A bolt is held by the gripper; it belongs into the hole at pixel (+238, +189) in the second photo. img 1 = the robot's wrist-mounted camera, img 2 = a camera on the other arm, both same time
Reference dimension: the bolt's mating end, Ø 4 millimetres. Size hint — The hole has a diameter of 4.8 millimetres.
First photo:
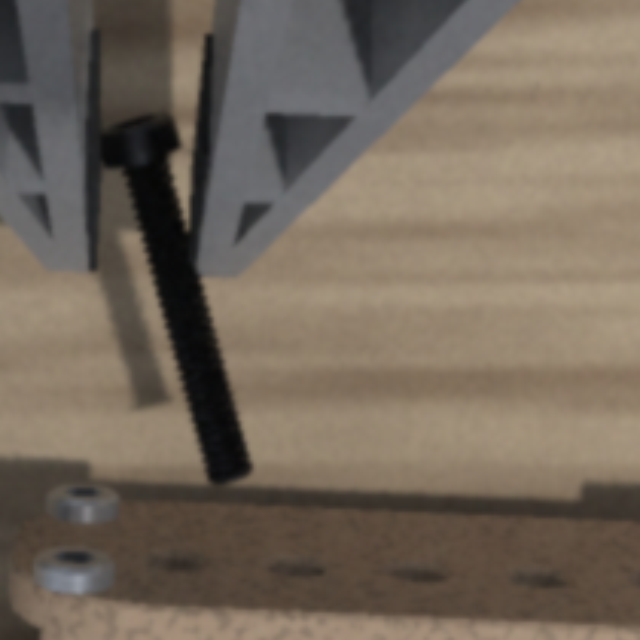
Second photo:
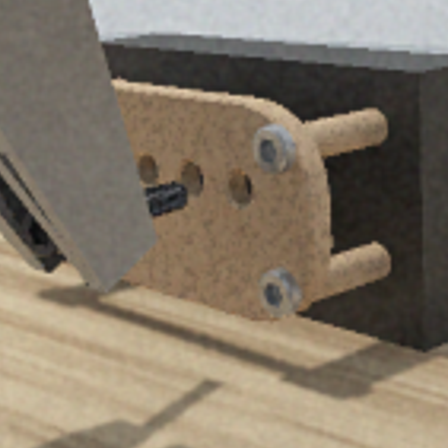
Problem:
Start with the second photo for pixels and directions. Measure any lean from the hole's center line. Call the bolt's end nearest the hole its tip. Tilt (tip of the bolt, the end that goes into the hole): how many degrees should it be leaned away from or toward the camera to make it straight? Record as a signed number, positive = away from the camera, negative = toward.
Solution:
-18°
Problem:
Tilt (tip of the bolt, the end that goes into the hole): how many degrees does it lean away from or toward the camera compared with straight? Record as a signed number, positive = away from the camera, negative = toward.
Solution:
18°
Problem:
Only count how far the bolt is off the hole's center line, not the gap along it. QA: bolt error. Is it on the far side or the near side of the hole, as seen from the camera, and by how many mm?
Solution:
Far side, 4.0 mm
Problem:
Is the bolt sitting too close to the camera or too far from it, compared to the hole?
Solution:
Too far
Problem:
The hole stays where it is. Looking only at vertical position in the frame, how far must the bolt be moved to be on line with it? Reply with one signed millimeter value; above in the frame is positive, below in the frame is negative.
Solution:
-1.1 mm
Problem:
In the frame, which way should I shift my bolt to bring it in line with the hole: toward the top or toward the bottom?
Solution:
bottom
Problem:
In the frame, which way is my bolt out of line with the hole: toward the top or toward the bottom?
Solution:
top
